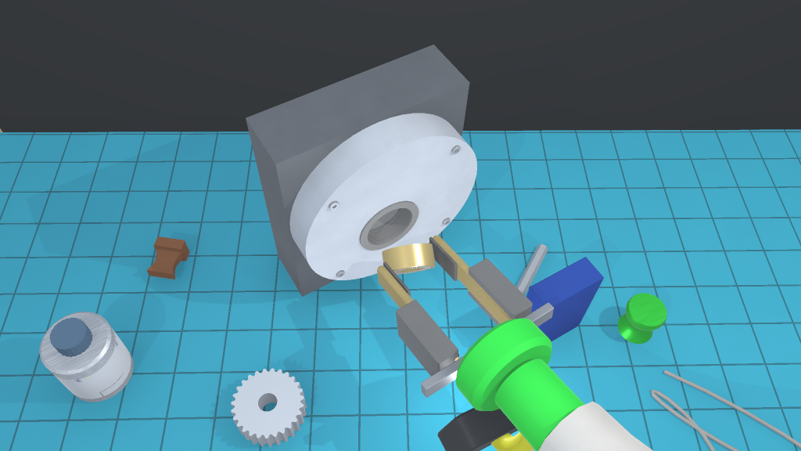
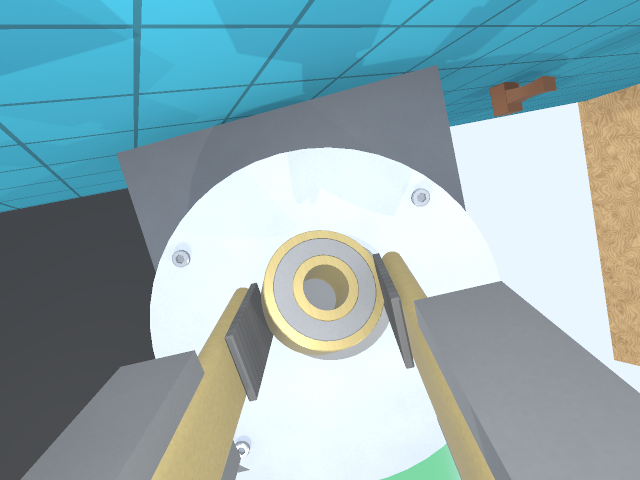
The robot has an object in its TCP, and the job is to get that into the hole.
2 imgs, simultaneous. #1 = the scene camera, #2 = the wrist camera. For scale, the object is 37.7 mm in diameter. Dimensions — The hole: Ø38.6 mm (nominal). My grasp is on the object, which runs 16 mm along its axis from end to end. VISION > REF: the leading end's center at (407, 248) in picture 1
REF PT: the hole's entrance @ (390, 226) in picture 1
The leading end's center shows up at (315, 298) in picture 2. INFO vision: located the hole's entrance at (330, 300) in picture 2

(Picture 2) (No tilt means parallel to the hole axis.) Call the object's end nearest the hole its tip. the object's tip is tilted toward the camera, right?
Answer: no
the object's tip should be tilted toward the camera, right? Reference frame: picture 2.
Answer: yes
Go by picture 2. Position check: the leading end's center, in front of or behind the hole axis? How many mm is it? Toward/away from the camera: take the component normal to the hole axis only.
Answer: In front, 6.5 mm
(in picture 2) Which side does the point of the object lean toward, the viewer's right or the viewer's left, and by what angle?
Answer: The viewer's left, 12°
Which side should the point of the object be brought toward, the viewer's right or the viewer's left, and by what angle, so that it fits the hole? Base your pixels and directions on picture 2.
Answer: The viewer's right, 12°
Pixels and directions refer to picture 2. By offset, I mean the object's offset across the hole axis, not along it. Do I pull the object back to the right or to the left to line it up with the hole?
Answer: right
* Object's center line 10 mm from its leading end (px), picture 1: (409, 261)
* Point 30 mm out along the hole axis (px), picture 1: (411, 256)
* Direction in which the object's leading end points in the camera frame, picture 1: [-0.15, -0.97, 0.18]
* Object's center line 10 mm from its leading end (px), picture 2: (321, 291)
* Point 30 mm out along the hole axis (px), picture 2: (332, 329)
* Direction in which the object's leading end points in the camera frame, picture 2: [-0.20, 0.35, 0.91]
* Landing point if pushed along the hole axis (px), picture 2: (316, 285)
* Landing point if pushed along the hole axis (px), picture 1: (394, 230)
